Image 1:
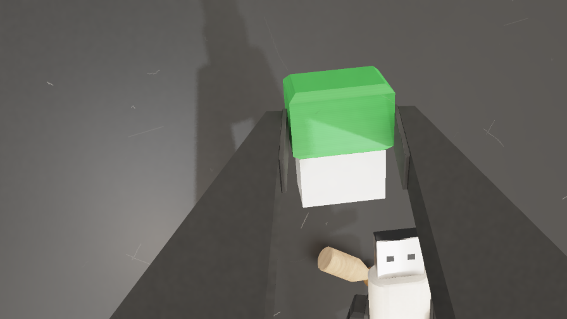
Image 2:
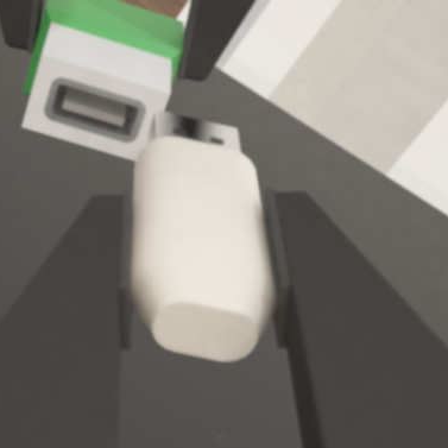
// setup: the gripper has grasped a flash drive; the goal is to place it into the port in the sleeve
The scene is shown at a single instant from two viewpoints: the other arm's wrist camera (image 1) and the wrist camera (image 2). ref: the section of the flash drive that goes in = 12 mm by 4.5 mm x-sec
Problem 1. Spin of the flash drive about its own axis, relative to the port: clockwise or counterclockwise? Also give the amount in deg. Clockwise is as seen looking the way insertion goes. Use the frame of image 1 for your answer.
3.3° counterclockwise

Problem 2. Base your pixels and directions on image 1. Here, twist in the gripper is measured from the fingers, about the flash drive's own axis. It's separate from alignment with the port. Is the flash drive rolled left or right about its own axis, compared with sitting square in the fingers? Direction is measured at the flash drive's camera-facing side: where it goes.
Right

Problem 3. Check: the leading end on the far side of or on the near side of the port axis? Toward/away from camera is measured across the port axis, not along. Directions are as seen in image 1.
Near side

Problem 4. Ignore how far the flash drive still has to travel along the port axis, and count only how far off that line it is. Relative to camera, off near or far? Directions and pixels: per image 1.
Near

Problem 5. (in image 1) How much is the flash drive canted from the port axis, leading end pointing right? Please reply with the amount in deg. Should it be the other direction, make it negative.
-1.5

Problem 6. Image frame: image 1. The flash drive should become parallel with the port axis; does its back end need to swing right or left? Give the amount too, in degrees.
1.5° left
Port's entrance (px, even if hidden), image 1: [339, 189]
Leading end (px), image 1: [398, 234]
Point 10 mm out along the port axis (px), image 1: [340, 223]
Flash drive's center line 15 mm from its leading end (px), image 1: [399, 280]
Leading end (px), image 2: [192, 132]
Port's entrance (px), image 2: [94, 110]
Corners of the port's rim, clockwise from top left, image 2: [59, 82], [140, 107], [129, 137], [50, 113]
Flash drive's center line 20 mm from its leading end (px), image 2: [197, 204]
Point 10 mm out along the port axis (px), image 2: [89, 140]
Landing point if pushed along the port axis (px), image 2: [192, 100]
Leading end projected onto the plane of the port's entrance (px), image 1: [399, 196]

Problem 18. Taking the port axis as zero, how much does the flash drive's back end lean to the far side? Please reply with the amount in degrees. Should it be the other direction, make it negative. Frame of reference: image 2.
+0.4
